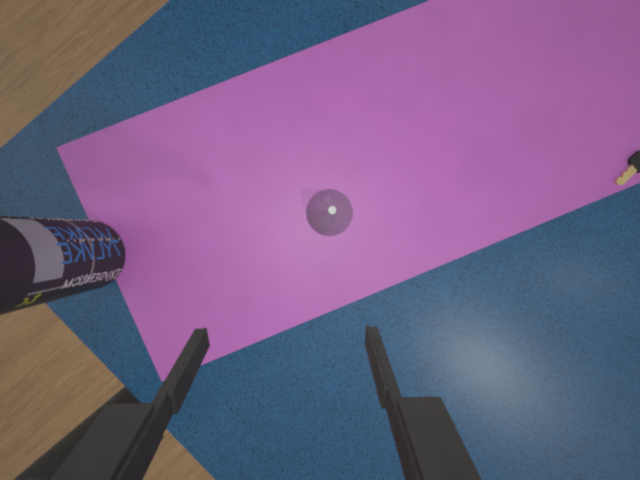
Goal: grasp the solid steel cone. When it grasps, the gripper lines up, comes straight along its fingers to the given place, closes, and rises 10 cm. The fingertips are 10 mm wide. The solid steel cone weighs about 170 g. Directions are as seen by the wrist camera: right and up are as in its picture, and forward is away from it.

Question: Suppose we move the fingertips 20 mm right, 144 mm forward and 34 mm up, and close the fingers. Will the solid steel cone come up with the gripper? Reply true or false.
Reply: false

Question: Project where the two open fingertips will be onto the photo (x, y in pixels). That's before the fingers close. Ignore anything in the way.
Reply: (291, 247) and (361, 247)

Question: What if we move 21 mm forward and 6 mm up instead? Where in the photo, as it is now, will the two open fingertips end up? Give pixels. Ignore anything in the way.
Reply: (225, 309) and (358, 308)

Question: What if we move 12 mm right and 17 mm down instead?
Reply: (235, 376) and (391, 373)

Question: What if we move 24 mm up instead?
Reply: (208, 281) and (365, 280)

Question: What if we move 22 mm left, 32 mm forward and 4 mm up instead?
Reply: (192, 308) and (316, 306)

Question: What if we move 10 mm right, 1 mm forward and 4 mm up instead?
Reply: (232, 325) and (386, 323)

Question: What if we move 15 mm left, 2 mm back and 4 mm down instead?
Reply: (170, 348) and (330, 345)
